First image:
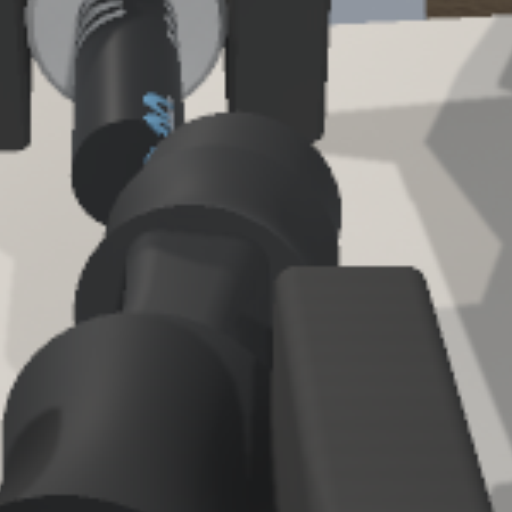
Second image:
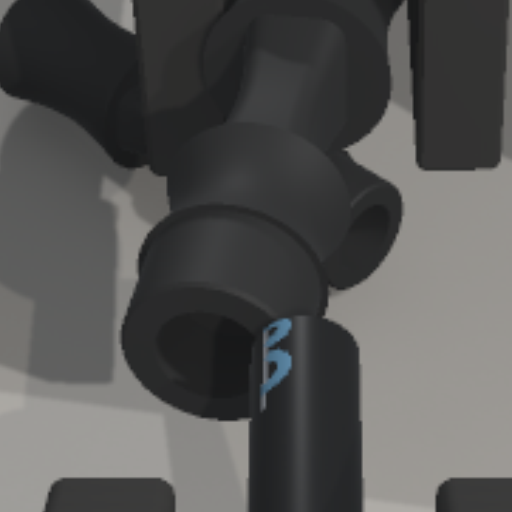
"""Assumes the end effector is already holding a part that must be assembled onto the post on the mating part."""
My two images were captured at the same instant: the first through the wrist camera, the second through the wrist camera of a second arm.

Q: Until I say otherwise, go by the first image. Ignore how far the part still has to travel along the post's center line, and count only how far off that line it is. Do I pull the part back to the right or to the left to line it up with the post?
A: left

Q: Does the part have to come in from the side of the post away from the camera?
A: Yes

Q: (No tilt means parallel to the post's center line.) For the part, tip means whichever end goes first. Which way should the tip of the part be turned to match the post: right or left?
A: Left

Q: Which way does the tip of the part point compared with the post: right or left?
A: Right
